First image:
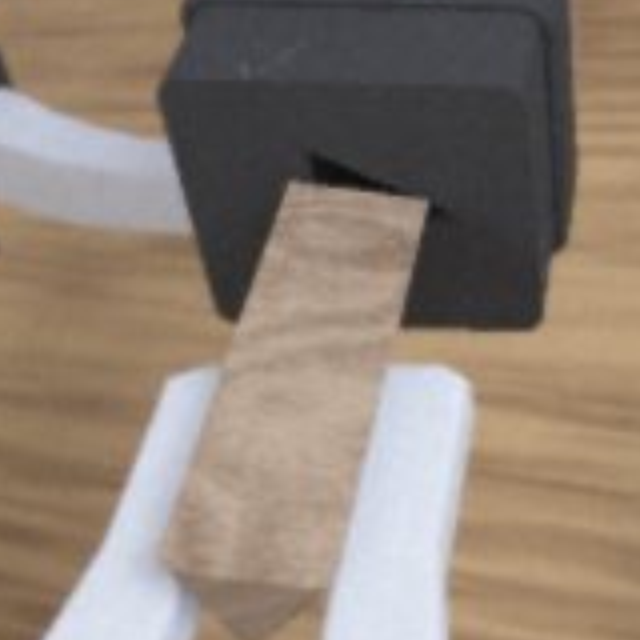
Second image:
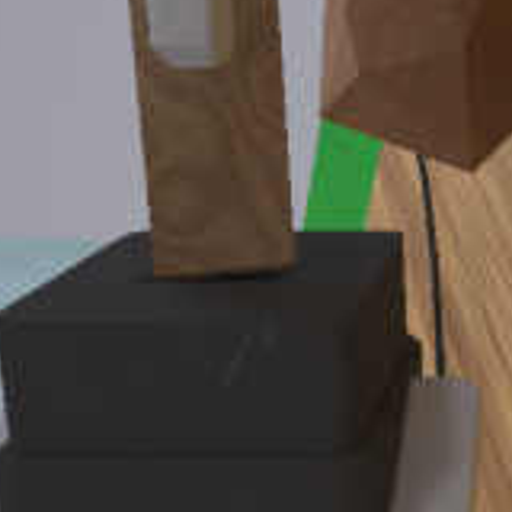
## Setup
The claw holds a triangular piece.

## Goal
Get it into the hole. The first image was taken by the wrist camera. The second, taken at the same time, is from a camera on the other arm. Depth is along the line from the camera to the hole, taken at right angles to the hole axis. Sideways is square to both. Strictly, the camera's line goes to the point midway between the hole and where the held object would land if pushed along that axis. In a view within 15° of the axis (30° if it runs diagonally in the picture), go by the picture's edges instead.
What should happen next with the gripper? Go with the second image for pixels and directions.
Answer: Twist the triangular piece 21 degrees clockwise, as seen from its tail end. Then slide it straight in.
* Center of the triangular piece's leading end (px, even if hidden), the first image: x=360, y=216
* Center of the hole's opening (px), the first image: x=361, y=214
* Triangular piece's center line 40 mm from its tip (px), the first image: x=253, y=578
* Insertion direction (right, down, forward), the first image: [0.03, -0.64, 0.76]
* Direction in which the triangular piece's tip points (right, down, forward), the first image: [0.02, -0.64, 0.77]
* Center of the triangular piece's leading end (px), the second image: x=224, y=267
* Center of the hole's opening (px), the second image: x=223, y=269
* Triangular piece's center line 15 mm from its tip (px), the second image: x=211, y=108
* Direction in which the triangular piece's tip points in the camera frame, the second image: [0.01, 0.97, 0.24]
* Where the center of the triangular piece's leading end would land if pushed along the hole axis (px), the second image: x=224, y=269
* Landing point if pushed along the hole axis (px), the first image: x=360, y=214
